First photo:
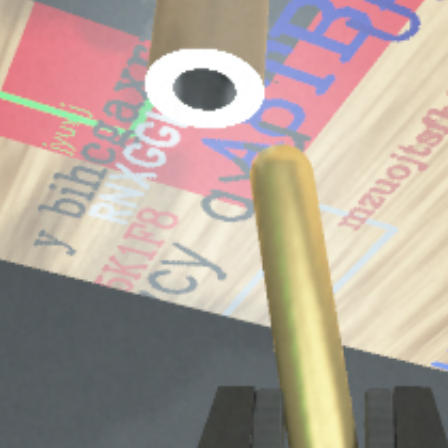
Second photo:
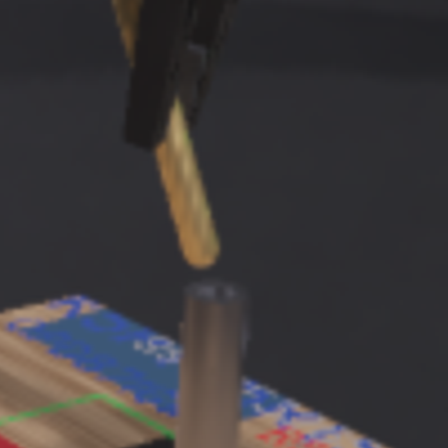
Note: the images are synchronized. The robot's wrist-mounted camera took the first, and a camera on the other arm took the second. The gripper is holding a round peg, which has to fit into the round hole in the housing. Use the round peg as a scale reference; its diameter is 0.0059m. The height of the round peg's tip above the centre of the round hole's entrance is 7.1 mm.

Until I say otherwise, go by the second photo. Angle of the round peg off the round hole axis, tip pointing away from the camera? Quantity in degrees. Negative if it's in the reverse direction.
3

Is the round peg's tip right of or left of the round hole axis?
Left

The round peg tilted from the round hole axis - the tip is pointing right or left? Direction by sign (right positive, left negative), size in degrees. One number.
18

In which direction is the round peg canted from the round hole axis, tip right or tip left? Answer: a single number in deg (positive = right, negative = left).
18

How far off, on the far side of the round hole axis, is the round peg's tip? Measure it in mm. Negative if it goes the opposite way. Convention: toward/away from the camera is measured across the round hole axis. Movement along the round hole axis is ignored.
-6.8

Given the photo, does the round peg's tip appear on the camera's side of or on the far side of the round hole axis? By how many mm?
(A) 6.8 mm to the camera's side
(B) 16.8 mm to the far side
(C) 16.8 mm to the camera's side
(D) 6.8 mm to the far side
A
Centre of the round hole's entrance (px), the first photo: (204, 90)
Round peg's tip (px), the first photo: (277, 147)
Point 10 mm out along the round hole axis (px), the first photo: (196, 173)
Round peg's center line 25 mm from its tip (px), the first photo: (318, 416)
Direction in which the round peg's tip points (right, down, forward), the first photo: [-0.16, -0.94, 0.29]
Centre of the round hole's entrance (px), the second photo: (217, 291)
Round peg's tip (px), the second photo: (205, 264)
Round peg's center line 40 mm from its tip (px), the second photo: (141, 35)
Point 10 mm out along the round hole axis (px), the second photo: (221, 236)
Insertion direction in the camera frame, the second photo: [-0.04, 0.92, 0.38]
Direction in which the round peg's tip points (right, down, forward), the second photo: [0.28, 0.88, 0.40]
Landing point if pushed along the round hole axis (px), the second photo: (202, 305)
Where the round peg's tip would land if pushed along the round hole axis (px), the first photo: (280, 88)

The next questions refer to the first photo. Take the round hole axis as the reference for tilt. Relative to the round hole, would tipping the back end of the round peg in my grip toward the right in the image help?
No
